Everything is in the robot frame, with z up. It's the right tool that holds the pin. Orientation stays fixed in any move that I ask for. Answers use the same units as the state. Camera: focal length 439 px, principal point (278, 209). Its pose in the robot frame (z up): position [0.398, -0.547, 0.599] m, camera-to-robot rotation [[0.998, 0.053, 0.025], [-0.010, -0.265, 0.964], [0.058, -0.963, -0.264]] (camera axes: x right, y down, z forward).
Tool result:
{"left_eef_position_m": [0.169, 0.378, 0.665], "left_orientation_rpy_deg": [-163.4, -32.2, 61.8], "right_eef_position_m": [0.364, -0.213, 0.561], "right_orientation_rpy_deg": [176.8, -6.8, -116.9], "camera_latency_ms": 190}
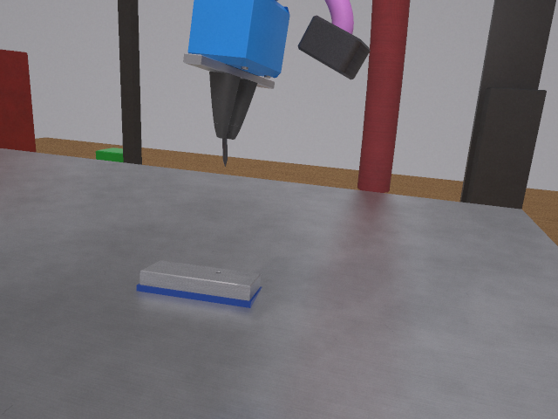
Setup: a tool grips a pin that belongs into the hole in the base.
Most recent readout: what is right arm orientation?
[176.8, -6.8, -116.9]

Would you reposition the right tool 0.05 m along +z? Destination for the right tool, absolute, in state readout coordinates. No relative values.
[0.364, -0.213, 0.611]
